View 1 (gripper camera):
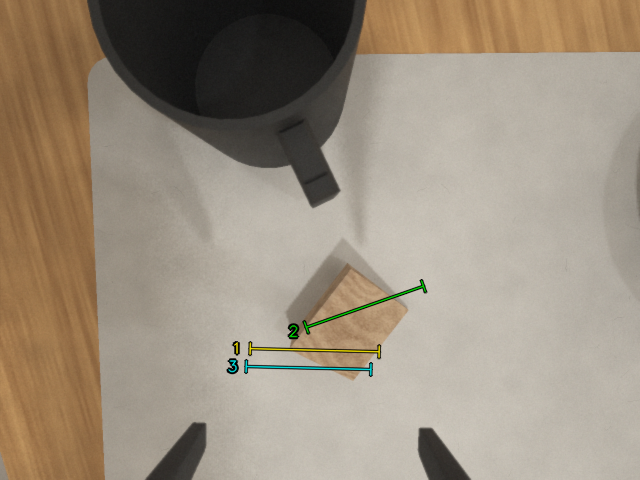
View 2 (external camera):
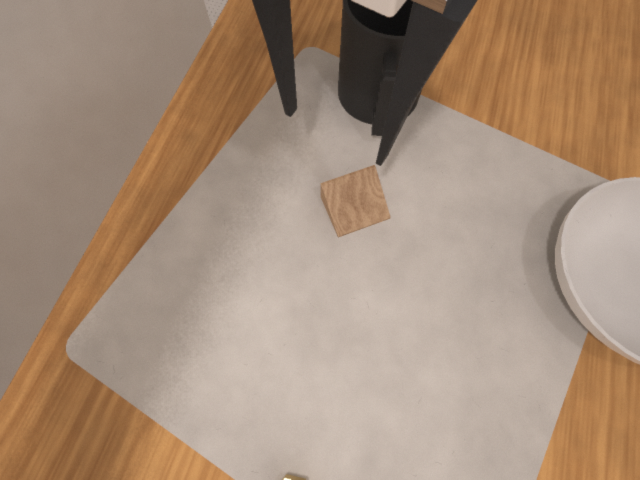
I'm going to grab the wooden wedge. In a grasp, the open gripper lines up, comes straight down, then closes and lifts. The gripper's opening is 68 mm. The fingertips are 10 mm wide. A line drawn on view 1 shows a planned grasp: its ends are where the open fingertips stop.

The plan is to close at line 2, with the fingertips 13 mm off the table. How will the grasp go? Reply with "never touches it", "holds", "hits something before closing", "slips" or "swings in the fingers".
hits something before closing

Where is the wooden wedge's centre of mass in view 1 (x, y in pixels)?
(342, 319)
